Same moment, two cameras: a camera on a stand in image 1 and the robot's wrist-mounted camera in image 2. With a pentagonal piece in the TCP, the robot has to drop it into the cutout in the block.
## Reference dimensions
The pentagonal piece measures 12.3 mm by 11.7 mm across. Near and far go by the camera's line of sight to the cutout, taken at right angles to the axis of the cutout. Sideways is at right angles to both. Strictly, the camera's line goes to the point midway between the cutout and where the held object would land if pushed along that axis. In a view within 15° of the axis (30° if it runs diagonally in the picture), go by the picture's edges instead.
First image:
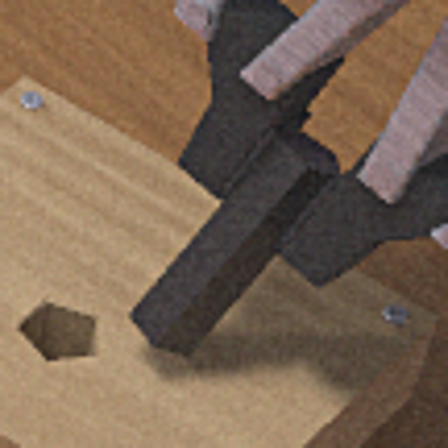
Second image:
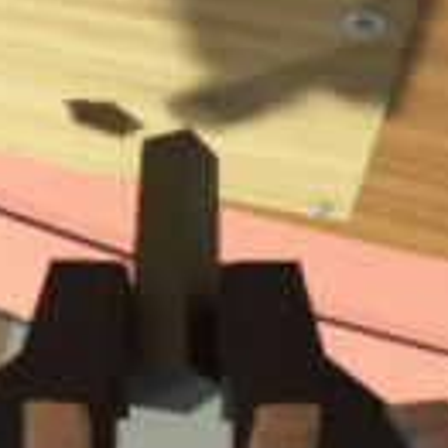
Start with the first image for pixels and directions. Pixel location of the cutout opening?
[61, 330]

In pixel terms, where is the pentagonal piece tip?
[159, 331]

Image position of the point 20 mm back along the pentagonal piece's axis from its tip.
[230, 248]

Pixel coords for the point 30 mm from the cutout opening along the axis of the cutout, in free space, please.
[91, 208]

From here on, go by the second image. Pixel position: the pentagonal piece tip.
[176, 156]

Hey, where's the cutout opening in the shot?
[103, 119]

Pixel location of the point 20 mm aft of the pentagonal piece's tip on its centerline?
[173, 255]

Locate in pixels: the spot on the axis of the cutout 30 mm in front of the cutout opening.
[51, 287]

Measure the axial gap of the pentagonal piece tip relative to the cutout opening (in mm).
6 mm

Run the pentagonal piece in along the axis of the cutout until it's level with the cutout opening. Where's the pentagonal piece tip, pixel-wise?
[186, 120]

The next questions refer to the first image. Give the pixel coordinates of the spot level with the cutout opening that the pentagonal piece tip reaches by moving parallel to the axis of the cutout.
[152, 356]

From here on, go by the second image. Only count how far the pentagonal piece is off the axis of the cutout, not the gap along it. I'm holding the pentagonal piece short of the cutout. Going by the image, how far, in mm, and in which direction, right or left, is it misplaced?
13 mm, right

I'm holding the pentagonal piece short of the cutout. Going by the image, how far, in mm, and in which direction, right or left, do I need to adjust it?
13 mm, left

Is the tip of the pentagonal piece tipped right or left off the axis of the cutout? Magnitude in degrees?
Left, 7°

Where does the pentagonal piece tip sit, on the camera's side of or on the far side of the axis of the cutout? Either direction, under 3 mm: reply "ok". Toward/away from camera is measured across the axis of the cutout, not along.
Camera's side

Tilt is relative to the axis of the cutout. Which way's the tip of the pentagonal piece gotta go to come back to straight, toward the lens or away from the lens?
Toward

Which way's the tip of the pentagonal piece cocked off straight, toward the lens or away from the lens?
Away
